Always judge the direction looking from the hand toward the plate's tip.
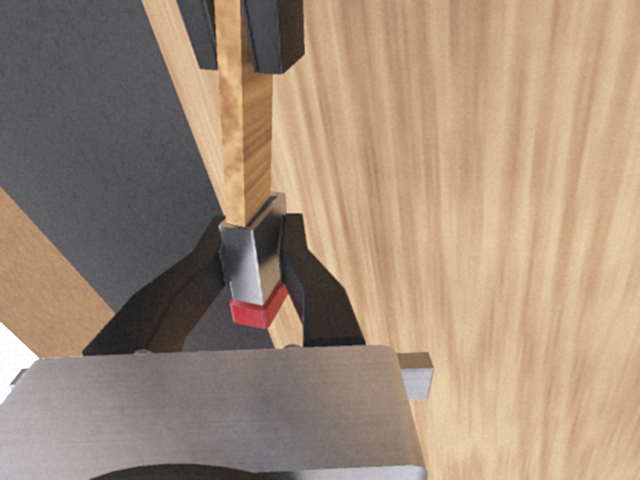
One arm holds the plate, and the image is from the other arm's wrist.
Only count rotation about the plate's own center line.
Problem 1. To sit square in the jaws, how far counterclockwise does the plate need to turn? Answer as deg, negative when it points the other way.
-7

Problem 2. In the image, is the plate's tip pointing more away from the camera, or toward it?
Away
